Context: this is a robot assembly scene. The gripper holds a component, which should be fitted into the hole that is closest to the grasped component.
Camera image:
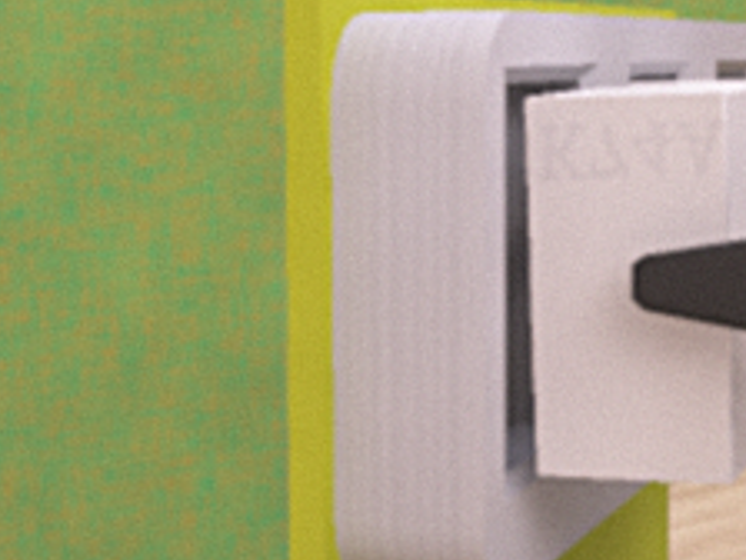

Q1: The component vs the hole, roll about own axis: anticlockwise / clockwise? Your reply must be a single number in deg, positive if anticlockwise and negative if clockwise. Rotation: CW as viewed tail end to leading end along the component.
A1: +1

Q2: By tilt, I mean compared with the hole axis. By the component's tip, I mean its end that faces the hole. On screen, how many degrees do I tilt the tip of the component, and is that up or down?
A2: 2°, up

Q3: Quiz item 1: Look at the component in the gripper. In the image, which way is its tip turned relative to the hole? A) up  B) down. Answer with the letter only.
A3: B

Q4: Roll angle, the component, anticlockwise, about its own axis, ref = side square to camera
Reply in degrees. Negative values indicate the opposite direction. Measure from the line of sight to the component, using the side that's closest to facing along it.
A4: +7

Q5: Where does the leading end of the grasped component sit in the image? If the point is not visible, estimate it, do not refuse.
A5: x=571, y=271

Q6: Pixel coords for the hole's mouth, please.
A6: x=554, y=269

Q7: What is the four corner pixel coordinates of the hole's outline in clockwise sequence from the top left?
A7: x=510, y=83, x=593, y=79, x=591, y=428, x=509, y=482

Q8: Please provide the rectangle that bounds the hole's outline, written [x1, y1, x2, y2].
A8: [509, 79, 593, 482]

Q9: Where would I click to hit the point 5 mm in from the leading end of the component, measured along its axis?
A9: x=609, y=271

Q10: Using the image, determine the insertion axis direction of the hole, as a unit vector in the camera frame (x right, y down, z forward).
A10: [-0.92, -0.04, 0.38]

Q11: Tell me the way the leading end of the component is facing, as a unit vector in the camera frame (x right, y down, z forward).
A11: [-0.92, -0.01, 0.39]

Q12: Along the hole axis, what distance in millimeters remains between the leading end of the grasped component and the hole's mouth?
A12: 2.2 mm

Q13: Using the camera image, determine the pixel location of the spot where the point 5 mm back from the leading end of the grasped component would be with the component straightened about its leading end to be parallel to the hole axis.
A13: x=610, y=273

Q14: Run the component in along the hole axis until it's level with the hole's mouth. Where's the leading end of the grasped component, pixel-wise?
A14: x=554, y=271
